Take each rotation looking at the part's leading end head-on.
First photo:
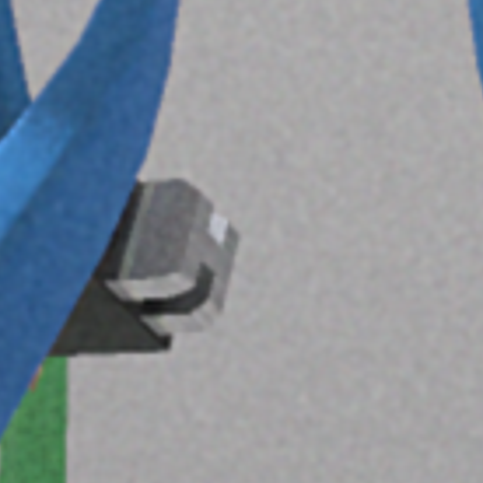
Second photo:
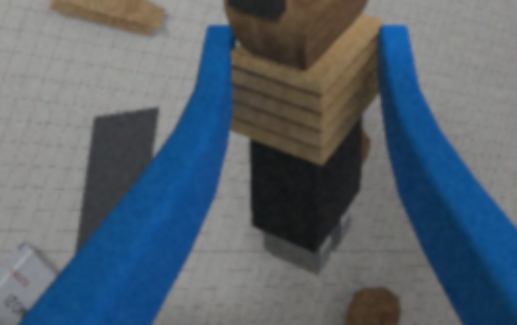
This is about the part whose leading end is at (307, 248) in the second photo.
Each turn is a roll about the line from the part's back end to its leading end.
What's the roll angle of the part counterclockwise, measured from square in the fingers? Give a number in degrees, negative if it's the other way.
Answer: 29
